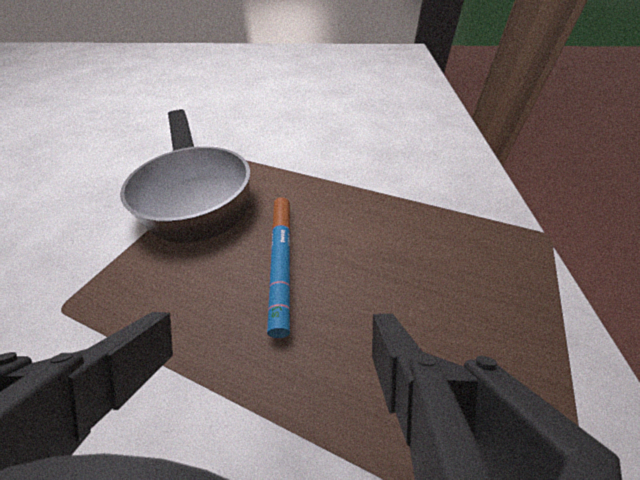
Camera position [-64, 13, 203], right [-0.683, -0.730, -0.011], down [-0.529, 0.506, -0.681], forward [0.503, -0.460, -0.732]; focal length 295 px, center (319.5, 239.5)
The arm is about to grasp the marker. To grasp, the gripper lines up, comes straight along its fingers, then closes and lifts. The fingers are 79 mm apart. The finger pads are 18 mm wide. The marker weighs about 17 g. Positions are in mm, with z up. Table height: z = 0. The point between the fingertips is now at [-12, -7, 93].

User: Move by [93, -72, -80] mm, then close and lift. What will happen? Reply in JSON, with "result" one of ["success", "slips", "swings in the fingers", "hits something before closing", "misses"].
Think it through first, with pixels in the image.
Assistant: Open fingertips: [240, 246] and [331, 246]
Their height above the table: 13 mm
Way in: clear.
The fingers overlap it by 15 mm from their tips.
Width at the pads: 15 mm
Once gripped, the pads press on it about 5° from head-on.
Weight: about 17 g
Center of mass: [280, 255]
The pads can hold that.
Answer: {"result": "success"}
